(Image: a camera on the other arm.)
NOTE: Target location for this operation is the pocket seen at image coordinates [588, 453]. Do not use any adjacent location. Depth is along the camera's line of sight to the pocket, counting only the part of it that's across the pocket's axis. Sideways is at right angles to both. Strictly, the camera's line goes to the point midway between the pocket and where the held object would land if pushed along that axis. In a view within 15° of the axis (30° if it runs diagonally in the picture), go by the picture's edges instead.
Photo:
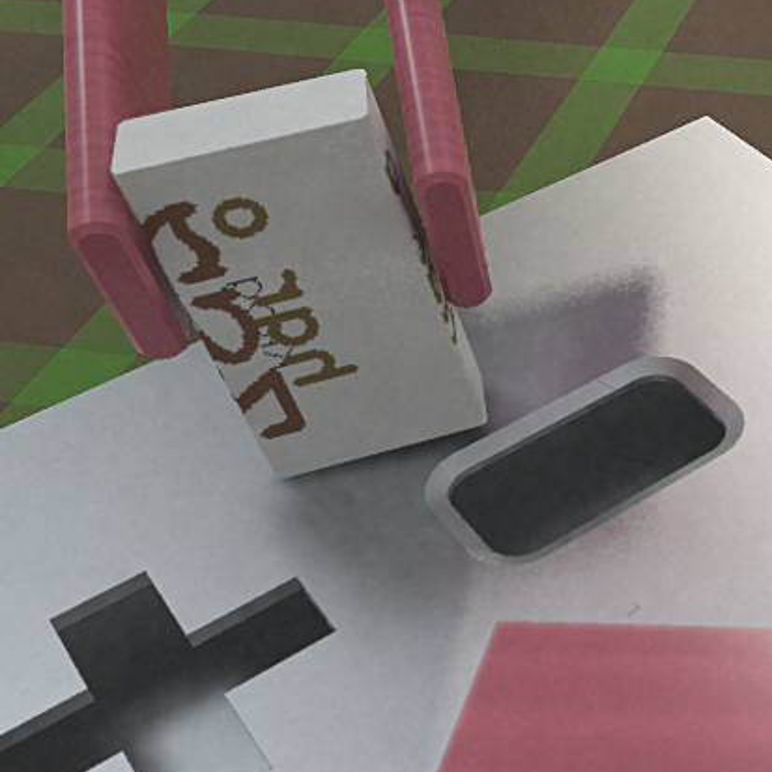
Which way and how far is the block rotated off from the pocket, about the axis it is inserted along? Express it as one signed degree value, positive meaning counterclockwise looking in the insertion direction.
-23°
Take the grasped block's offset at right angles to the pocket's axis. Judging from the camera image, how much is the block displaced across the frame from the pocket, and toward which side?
19 mm toward the left
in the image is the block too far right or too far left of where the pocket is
too far left
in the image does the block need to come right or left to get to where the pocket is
right
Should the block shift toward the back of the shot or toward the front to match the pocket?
Toward the front
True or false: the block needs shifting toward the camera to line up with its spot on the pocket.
True
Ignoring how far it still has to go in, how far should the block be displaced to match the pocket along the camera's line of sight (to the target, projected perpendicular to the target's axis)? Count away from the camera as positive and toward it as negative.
-13 mm
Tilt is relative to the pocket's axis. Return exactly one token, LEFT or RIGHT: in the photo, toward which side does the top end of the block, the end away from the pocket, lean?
LEFT
